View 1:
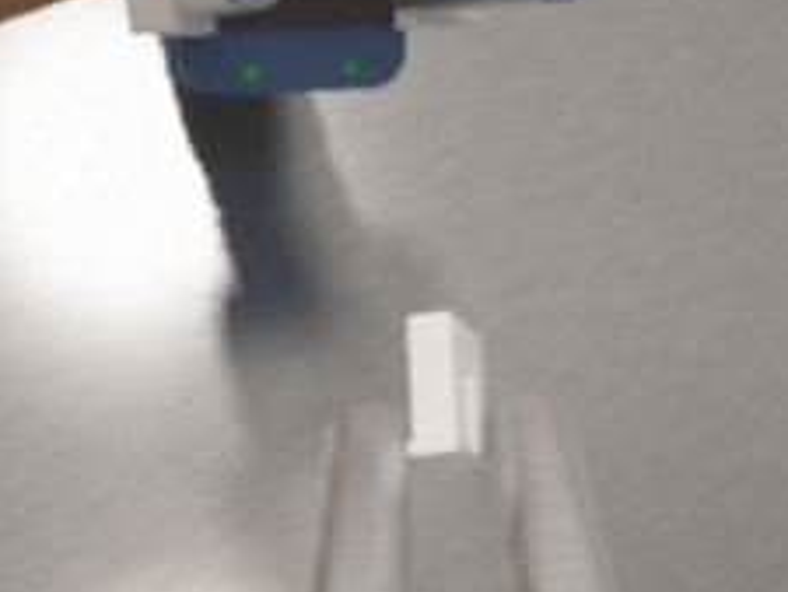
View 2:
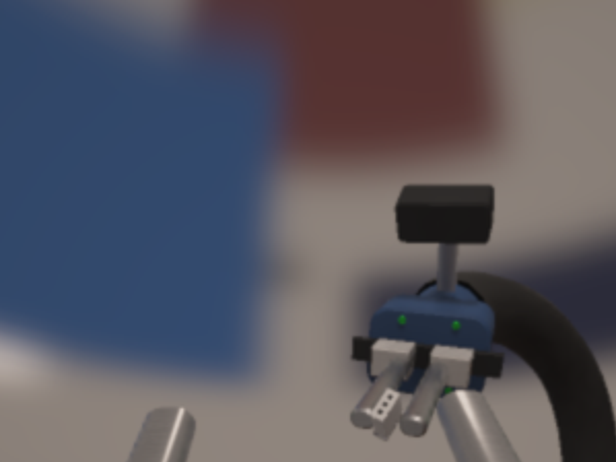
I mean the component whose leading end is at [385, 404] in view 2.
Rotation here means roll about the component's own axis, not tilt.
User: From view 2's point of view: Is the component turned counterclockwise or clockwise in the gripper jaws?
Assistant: Clockwise
